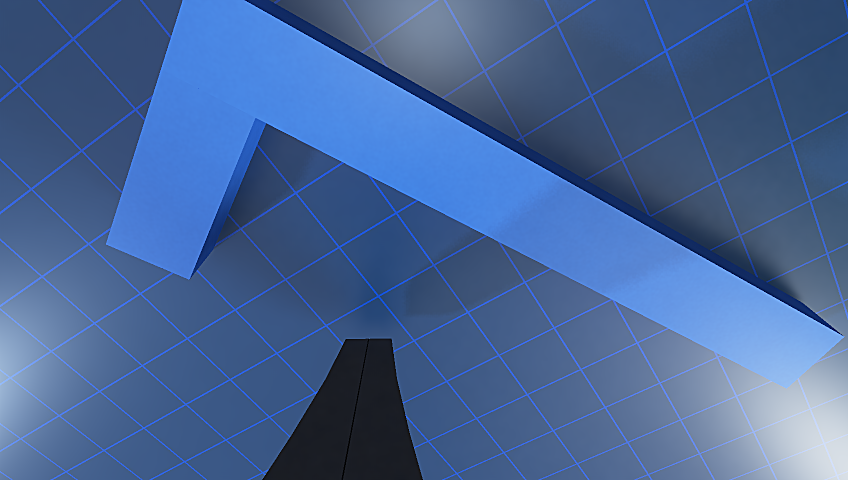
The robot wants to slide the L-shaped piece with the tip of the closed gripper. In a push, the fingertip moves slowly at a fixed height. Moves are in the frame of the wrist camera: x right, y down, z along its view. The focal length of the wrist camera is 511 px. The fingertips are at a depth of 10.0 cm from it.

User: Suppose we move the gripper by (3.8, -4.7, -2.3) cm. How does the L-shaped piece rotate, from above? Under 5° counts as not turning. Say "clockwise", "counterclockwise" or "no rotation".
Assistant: counterclockwise

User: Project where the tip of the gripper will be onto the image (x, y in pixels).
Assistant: (606, 74)
